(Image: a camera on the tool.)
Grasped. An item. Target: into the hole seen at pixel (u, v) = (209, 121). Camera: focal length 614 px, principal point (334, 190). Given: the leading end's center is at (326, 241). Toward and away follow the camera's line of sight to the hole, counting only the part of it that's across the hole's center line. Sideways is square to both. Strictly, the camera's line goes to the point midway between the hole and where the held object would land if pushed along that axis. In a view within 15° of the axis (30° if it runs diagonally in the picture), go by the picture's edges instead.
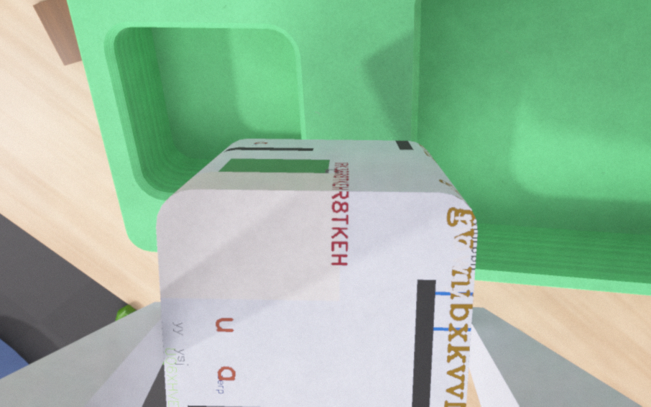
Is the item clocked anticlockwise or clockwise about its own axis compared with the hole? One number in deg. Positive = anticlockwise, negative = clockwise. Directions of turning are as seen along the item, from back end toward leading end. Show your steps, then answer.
Across its leading end, its midline runs from (224, 239) to (428, 242)
Matched to the hole, that would run from (224, 241) to (429, 240)
So it's rolled about 1° clockwise
Answer: -1
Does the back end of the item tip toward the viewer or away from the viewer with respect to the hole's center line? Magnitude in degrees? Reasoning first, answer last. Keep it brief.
If it were straight, the item would be seen about 37° from end-on
It's seen about 18° from end-on
Its back end leans 37 - 18 = 19° toward the viewer, so its leading end points away from the viewer
Answer: Toward, 19°
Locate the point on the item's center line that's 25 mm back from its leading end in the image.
(322, 275)
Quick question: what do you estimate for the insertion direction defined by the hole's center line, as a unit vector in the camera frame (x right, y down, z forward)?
[0.19, -0.50, 0.84]
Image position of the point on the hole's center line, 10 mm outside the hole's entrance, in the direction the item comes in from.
(197, 135)
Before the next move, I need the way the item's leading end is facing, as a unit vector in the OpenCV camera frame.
[0.02, -0.23, 0.97]
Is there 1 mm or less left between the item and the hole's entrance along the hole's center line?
No
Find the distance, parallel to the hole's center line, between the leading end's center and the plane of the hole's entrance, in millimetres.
29.9 mm
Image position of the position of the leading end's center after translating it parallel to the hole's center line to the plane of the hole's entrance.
(346, 185)
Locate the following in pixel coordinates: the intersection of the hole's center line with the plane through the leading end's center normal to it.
(168, 167)
